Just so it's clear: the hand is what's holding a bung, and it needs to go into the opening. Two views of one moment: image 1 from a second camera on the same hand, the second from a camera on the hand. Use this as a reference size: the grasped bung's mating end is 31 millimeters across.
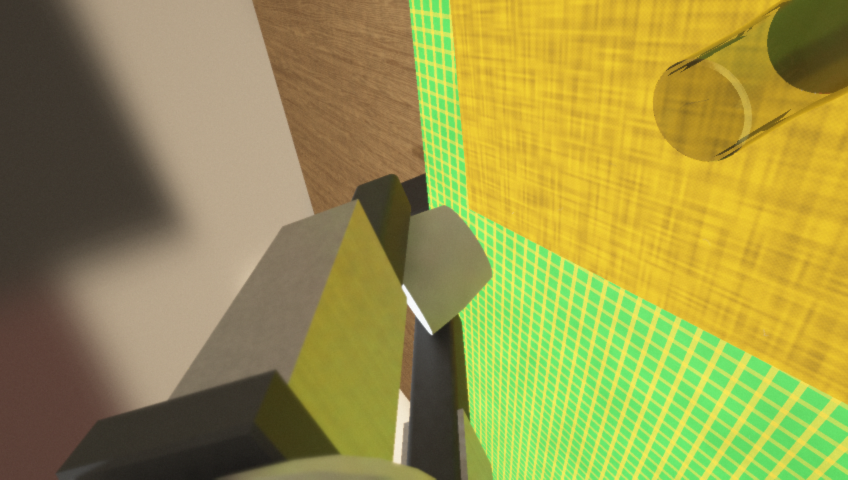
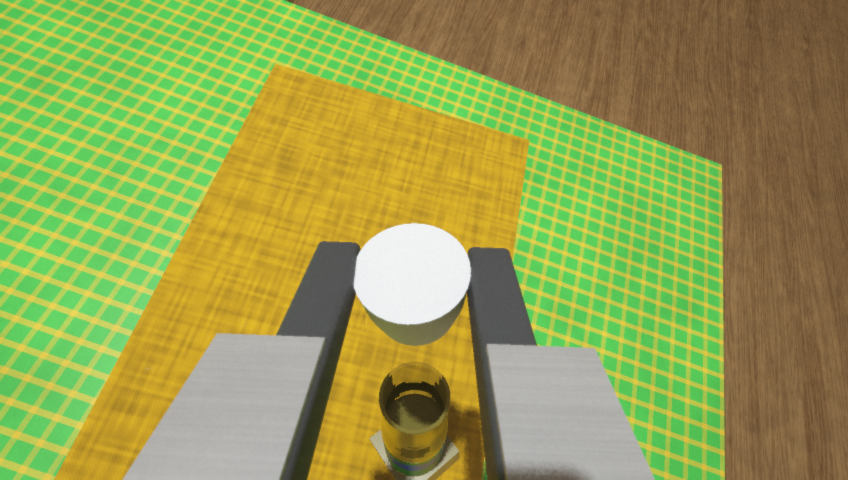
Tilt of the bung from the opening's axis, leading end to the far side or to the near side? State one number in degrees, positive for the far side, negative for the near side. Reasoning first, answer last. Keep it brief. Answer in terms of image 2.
Leading end at [416, 308]
20 mm back along its center line: [412, 275]
If it were straight, that would be at [416, 275]
The difference has a component of 0.8 px to the near side
At about 2.98 px/mm, that's 0.8 / 2.98 = 0.3 mm
Its back end leans asin(0.3 / 20) = 1° that way, so its leading end points to the far side
So: 1

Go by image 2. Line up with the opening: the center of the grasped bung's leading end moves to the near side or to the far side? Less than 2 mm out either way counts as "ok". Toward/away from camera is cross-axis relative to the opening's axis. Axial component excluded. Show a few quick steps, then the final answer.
Image 2: leading end at [416, 308], opening at [414, 395]
Image 1: leading end at [465, 242], opening at [696, 113]
Let g be the gap along the axis, d the offset away from image 2's camera, and s the offset to the right in image 2
s ≈ 0.1 mm
In image 2 it looks 26.8 mm out along the axis: 0.29 g + 0.96 d = 26.8
In image 1 it looks 63.6 mm out along the axis: 0.71 g + 0.62 d - 0.34 s = 63.6
Solving: g = 88.6 mm, d = 1.1 mm
So: ok

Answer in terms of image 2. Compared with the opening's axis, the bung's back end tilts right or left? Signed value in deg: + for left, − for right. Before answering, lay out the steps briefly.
Leading end at [416, 308]
20 mm back along its center line: [412, 275]
If it were straight, that would be at [416, 275]
The difference has a component of 4.7 px left
At about 3.51 px/mm, that's 4.7 / 3.51 = 1.3 mm
Its back end leans asin(1.3 / 20) = 4° that way, so its leading end points right
So: 4

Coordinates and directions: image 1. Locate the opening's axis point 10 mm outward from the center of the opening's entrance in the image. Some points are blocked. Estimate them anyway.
[673, 126]

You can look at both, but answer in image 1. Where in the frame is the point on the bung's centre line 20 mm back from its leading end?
[408, 280]

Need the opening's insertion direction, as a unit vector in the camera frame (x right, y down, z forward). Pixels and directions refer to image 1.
[0.86, -0.48, 0.17]

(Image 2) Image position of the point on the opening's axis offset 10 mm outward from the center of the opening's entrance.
[414, 389]

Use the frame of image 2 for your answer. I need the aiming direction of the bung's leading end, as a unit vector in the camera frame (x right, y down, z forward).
[0.05, 0.57, 0.82]

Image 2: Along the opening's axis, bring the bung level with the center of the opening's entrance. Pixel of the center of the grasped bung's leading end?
[415, 393]

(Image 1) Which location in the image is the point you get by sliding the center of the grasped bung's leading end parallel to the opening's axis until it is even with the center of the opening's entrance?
[693, 112]
